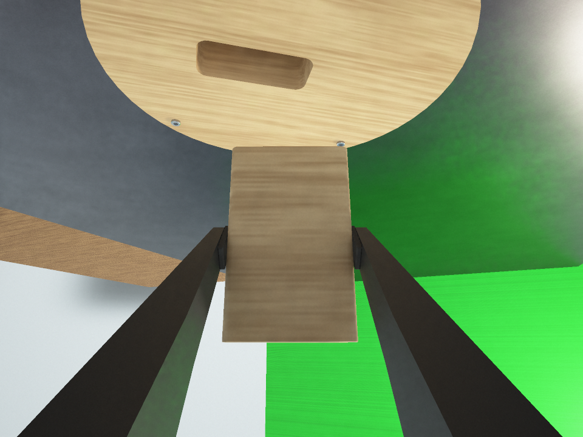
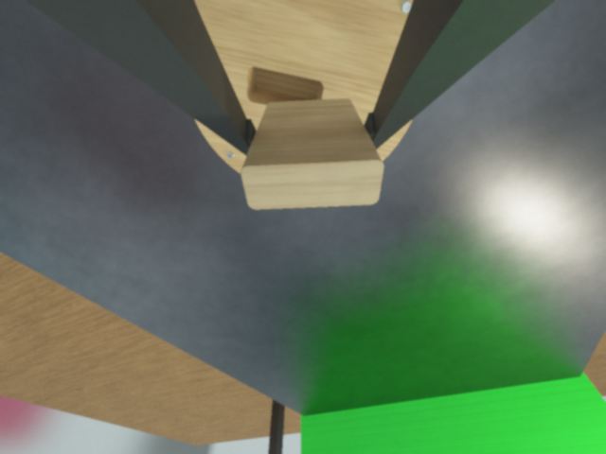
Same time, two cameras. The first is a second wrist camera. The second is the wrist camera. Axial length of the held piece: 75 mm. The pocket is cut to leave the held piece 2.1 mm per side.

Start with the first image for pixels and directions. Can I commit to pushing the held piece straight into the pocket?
Not yet. Turn the held piece 14° clockwise, as seen from its tail end. Shift the held piece 1.61 cm left and 0.30 cm toward the camera. Then push it straight in.
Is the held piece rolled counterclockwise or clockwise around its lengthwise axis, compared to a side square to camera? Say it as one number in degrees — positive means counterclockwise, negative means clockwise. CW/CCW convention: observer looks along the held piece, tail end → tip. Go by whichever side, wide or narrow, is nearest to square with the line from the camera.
0
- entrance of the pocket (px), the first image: (254,67)
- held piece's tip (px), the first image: (289,156)
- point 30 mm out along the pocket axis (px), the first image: (252,125)
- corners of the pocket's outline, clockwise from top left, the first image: (196,38), (315,59), (302,91), (196,74)
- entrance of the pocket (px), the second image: (284,91)
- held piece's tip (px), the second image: (309,116)
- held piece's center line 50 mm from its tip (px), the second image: (310,155)
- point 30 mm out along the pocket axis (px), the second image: (281,104)
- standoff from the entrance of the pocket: 4.29 cm
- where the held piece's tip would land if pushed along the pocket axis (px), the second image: (308,96)
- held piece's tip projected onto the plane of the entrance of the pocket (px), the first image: (289,73)
